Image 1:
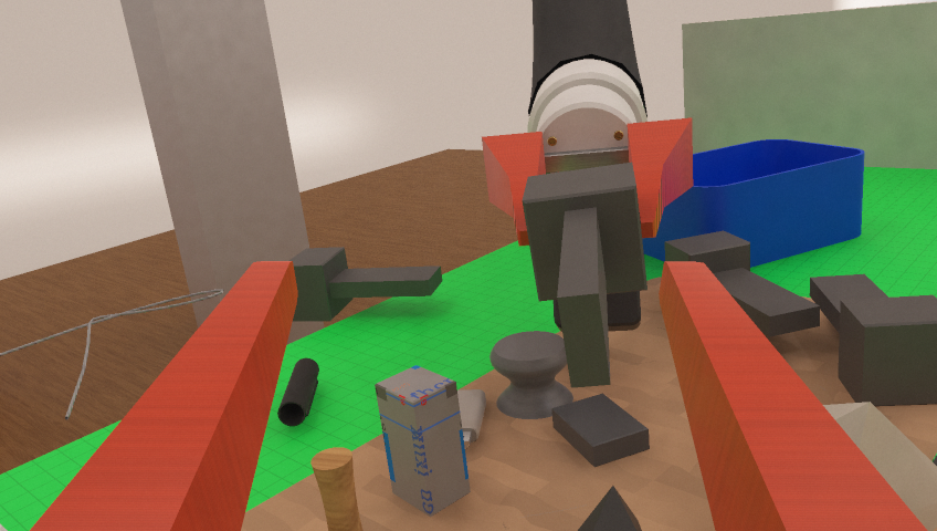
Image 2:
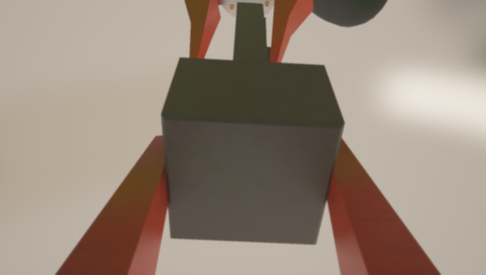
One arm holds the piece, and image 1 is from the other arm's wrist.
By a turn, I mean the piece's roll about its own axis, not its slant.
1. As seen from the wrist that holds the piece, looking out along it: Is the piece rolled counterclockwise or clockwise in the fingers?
Clockwise

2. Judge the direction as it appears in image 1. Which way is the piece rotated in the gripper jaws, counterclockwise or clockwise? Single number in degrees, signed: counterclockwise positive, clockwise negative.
3

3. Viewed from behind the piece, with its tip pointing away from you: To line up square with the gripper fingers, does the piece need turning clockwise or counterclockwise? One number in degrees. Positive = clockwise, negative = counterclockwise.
-3
